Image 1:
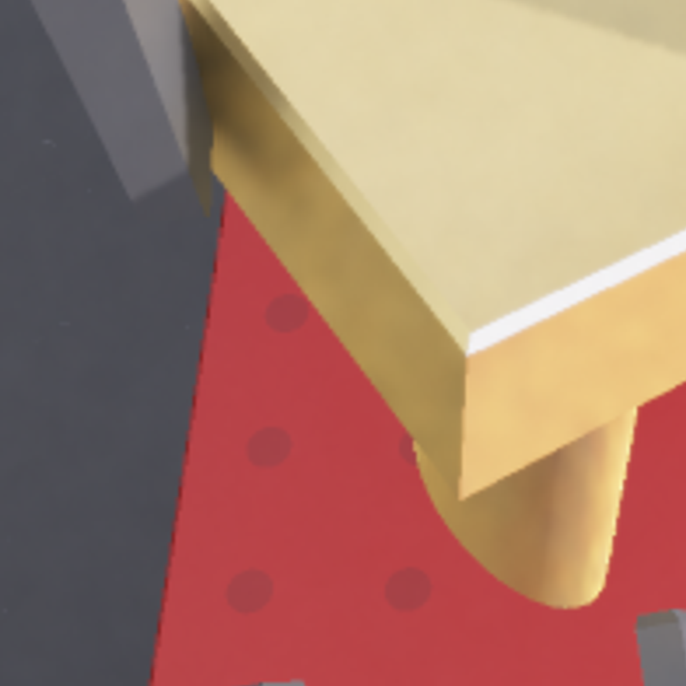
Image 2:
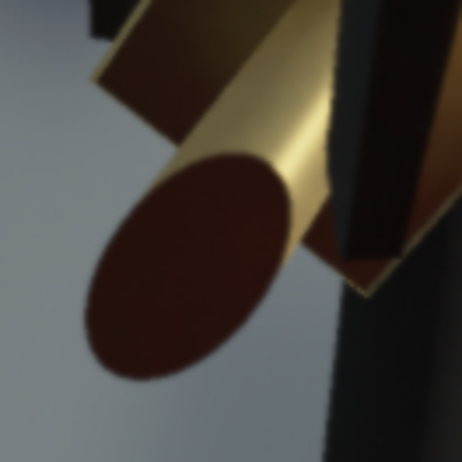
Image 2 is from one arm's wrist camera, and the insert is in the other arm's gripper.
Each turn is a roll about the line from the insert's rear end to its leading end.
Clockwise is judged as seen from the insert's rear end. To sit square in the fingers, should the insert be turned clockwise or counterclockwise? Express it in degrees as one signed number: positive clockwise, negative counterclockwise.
31
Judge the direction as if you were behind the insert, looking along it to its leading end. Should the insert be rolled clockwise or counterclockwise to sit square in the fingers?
clockwise
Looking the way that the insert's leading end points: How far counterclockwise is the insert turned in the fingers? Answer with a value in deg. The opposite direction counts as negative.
31
